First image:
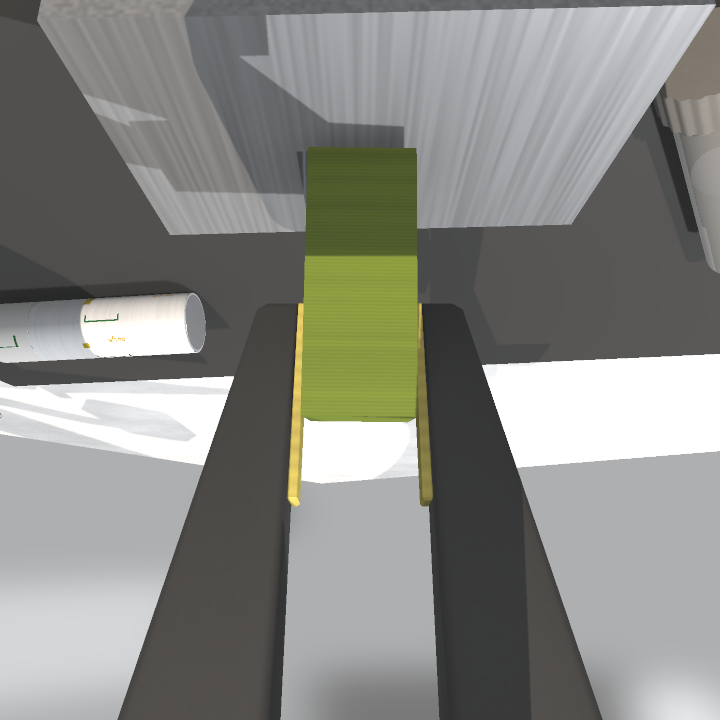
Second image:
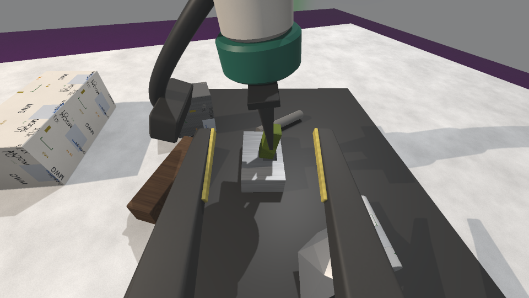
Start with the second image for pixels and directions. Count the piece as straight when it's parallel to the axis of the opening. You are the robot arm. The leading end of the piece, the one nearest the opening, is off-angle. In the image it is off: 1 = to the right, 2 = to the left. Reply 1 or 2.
2

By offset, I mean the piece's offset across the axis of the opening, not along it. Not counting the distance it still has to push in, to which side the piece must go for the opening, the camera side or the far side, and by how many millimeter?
To the camera side, 1.4 mm.

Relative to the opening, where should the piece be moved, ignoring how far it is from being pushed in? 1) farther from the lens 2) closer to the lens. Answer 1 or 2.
2

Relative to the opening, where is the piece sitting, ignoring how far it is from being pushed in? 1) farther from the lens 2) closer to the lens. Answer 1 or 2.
1

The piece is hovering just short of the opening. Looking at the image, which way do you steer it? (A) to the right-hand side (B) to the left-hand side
A

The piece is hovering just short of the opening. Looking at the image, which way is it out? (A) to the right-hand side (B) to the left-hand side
B

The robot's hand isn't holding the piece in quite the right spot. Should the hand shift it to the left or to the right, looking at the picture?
It should shift it to the right.
